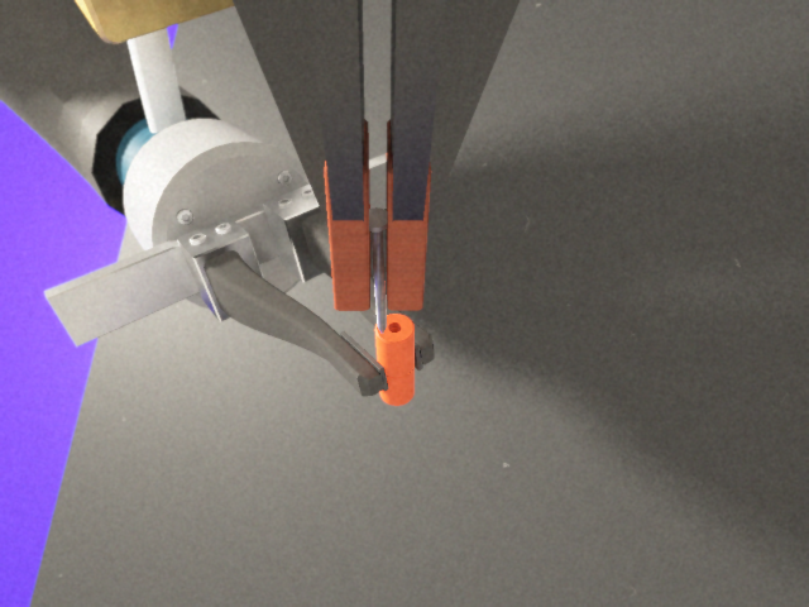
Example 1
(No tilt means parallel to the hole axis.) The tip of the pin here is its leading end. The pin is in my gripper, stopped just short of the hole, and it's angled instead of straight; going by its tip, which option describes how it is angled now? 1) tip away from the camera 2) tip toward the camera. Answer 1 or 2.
1
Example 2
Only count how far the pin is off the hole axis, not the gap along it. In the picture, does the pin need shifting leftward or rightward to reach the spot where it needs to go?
It needs shifting rightward.
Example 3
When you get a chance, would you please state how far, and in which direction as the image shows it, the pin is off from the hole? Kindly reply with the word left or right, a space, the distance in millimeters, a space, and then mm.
left 3 mm
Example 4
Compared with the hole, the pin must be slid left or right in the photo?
Right
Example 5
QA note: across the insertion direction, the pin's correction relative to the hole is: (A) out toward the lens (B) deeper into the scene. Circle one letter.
B
